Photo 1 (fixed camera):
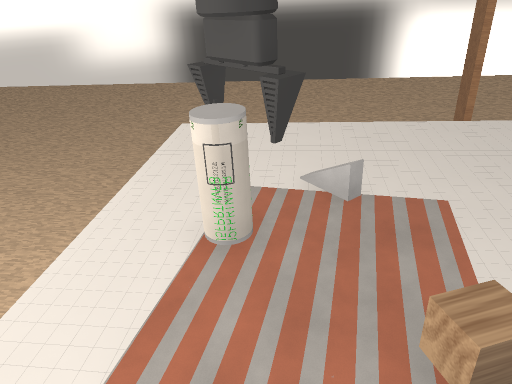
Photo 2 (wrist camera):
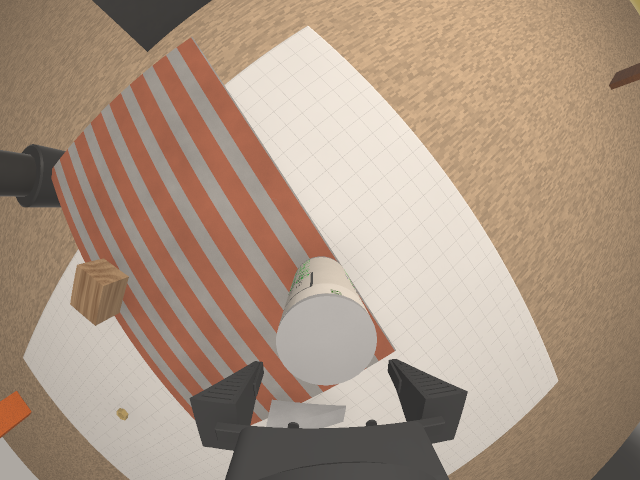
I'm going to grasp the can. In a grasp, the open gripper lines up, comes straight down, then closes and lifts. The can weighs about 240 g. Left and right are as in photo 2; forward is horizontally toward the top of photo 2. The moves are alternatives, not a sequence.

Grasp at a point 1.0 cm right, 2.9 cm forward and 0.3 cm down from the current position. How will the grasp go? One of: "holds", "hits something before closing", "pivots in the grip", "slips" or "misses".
holds

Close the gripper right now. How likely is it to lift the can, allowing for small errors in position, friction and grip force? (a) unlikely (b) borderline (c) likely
a

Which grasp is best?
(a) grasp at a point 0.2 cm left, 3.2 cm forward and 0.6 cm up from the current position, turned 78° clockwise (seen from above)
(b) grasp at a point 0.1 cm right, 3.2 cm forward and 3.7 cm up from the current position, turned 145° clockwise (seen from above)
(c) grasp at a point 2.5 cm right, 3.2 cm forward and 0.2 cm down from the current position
(a)
